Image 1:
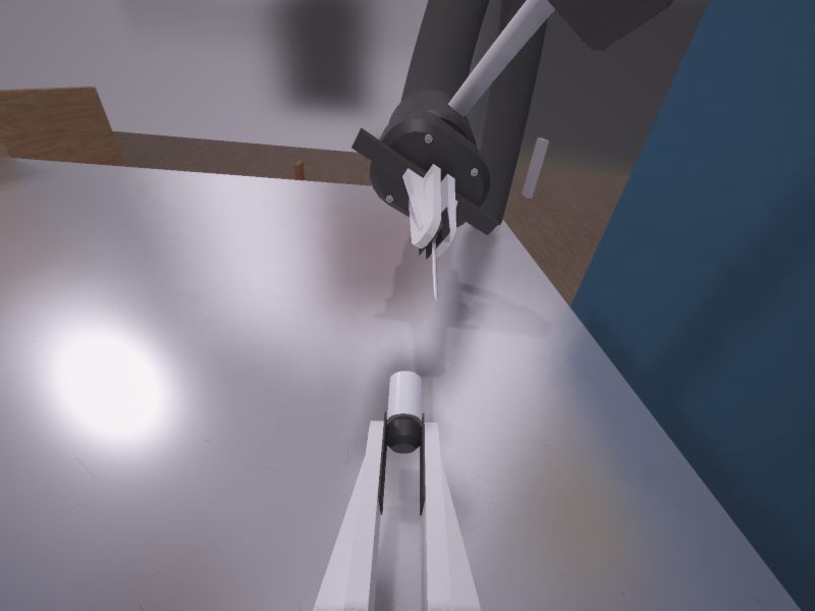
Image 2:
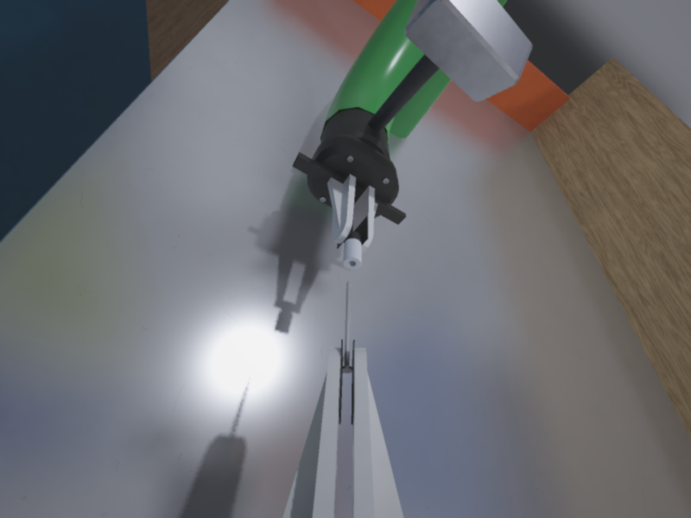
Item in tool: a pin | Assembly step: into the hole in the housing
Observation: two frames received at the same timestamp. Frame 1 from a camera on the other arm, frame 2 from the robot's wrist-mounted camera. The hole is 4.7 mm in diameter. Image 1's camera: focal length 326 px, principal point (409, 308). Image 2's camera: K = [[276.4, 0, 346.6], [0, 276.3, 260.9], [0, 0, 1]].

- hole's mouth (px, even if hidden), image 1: (405, 379)
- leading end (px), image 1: (436, 300)
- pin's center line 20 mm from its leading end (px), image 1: (434, 269)
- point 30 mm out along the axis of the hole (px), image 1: (407, 320)
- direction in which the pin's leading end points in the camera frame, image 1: [-0.03, 0.72, -0.69]
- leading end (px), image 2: (348, 279)
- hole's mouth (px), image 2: (352, 263)
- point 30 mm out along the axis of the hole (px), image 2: (351, 304)
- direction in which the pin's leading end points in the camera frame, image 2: [0.02, -0.71, 0.70]
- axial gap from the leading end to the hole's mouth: 27.9 mm
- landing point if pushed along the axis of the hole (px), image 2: (349, 241)
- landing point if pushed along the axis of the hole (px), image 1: (439, 356)

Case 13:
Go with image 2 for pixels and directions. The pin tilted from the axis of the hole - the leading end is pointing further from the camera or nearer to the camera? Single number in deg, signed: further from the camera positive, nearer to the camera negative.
1

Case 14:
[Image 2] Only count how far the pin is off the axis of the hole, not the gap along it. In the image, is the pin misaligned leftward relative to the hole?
Yes

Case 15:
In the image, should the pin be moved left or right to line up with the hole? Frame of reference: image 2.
Right

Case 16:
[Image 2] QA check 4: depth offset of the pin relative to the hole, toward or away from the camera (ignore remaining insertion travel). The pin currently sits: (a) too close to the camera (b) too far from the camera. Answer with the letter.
a

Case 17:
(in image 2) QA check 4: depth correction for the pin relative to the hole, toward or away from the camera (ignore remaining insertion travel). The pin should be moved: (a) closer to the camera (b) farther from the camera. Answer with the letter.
b

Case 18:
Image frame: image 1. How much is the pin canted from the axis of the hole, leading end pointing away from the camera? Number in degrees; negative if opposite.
1
